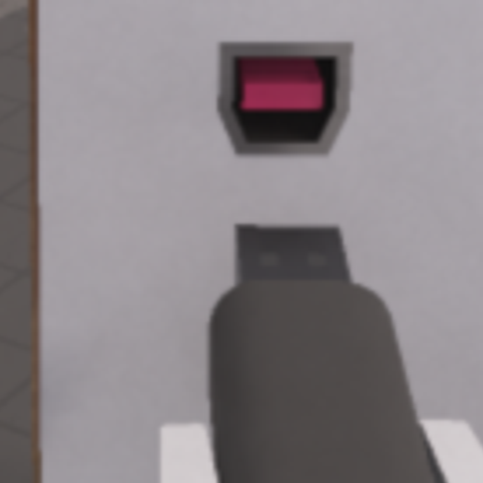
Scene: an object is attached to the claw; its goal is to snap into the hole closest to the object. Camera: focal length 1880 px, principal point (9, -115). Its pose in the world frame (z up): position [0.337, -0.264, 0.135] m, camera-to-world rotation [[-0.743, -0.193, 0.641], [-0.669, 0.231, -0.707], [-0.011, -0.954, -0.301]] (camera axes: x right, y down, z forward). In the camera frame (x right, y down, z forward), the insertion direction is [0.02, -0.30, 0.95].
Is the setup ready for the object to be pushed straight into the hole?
No. Tilt the object's back end 2° to the right, pivoting on its tip. Move the object 3.4 mm to the right and 7.7 mm toward the viewer. Then push it straight in.
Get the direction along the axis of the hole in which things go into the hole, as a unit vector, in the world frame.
[0.66, -0.75, 0.00]
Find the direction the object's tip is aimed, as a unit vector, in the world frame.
[0.62, -0.78, 0.00]
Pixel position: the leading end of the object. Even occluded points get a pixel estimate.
(285, 266)
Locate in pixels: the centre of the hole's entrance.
(284, 99)
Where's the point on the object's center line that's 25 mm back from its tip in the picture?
(315, 456)
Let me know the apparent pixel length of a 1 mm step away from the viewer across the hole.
11.1
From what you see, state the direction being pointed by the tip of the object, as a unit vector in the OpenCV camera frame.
[0.06, -0.30, 0.95]
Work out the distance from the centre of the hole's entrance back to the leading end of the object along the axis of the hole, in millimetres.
12.8 mm
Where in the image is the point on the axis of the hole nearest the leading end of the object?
(304, 168)
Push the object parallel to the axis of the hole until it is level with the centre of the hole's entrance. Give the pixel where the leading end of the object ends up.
(266, 191)
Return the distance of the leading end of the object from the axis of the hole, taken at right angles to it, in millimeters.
8.4 mm
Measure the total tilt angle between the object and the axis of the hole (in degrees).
3°
